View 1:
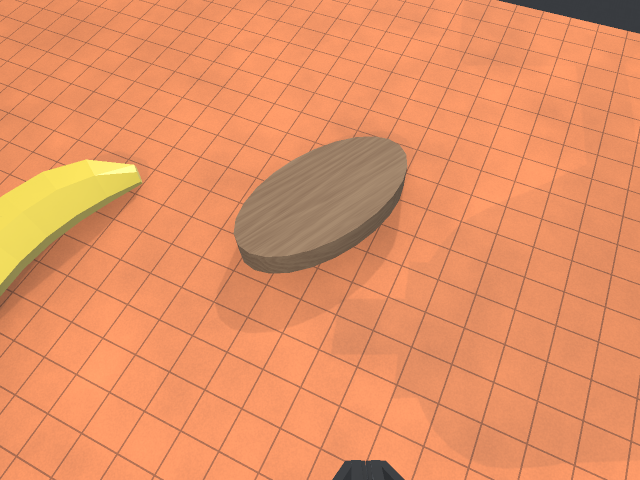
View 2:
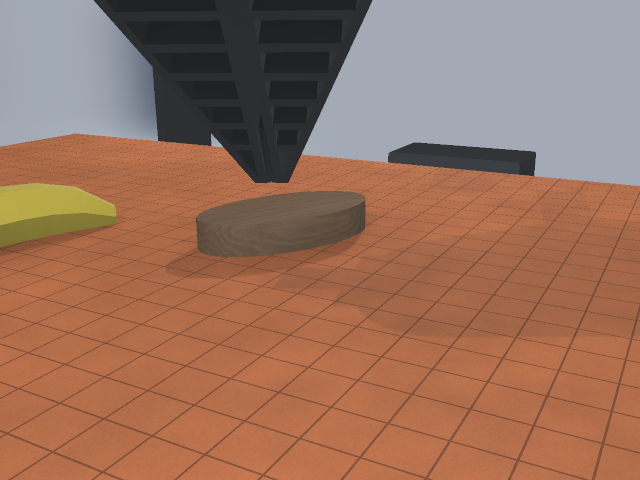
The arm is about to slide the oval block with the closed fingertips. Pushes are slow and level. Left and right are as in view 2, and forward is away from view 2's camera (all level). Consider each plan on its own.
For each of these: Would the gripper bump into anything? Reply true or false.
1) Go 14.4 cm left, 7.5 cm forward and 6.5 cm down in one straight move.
true
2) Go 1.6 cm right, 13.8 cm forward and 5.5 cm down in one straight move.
true
